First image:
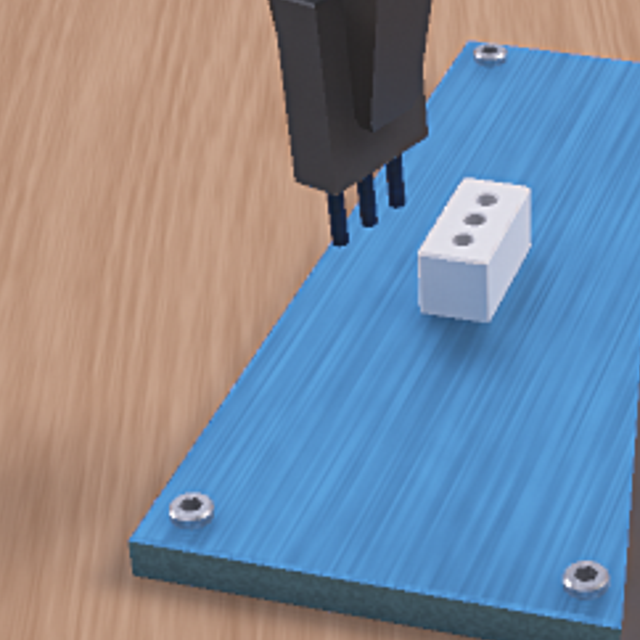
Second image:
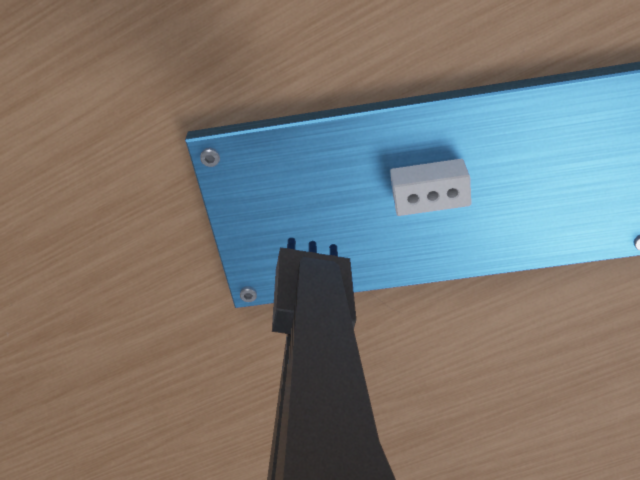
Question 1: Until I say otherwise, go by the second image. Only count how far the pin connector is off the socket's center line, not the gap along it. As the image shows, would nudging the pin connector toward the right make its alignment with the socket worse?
No
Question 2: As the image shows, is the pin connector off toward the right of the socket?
No
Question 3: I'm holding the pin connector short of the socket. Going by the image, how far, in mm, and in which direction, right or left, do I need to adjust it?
31 mm, right
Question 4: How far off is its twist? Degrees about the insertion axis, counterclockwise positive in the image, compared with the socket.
-20
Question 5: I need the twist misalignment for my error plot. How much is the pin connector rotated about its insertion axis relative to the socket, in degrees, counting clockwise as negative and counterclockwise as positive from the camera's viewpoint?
-20°
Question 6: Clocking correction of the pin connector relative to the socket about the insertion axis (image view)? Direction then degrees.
CCW 20 deg
